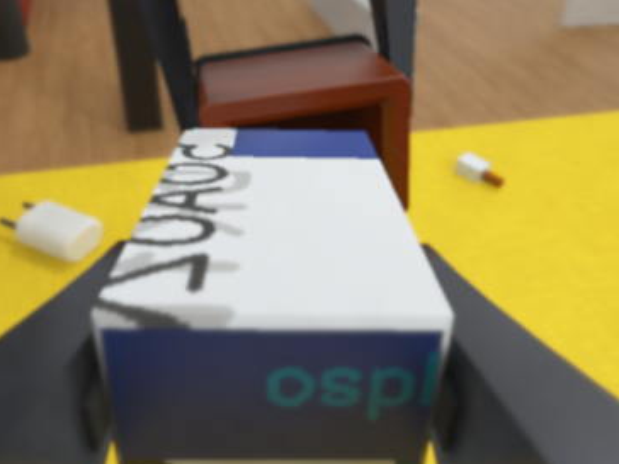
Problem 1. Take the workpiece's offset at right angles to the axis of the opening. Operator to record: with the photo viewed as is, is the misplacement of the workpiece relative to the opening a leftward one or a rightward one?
Leftward
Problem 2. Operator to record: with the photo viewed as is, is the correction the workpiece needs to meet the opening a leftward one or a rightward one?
Rightward
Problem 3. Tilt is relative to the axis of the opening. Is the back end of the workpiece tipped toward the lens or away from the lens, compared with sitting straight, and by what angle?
Toward the lens, 6°
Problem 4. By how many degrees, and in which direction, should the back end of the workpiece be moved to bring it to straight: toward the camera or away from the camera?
6°, away from the camera
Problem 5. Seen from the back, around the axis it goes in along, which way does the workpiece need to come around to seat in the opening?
Counterclockwise
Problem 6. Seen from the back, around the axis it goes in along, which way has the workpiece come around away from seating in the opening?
Clockwise
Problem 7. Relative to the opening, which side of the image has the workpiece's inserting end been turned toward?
Right
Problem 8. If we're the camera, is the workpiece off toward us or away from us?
toward us
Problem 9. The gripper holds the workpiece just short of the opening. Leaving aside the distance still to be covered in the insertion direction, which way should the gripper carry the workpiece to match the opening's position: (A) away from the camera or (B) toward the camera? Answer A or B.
A
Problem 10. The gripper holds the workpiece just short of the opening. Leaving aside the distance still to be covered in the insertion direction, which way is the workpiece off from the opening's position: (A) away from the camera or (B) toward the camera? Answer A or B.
B
